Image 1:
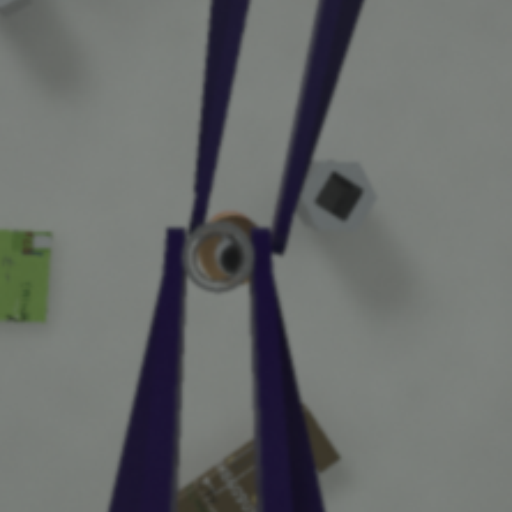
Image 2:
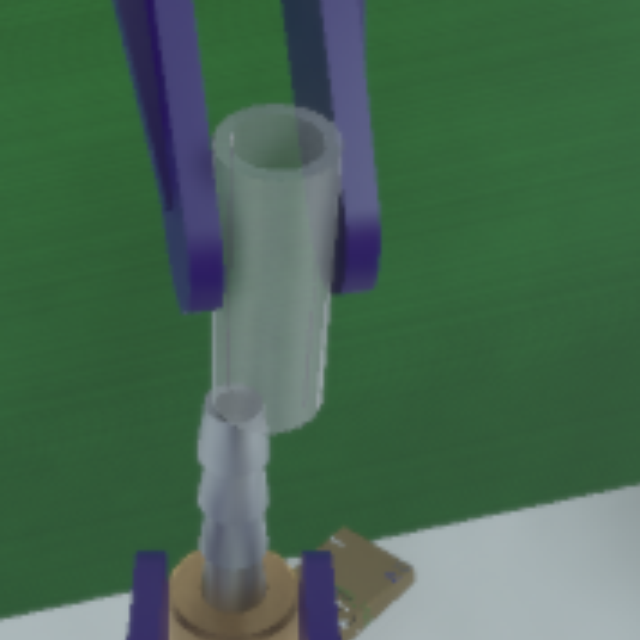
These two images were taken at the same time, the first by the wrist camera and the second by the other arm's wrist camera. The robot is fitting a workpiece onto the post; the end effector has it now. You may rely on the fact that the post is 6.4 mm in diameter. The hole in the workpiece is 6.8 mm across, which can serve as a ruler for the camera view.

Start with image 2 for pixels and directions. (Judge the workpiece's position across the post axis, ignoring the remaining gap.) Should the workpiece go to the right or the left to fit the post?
It should go to the left.

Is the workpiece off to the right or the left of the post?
It's off to the right.

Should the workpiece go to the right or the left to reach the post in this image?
The left

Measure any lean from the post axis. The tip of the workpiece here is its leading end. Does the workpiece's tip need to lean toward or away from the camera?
It needs to lean toward the camera.

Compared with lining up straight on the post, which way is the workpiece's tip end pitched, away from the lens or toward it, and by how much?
Away from the lens, 4°

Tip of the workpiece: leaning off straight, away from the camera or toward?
Away
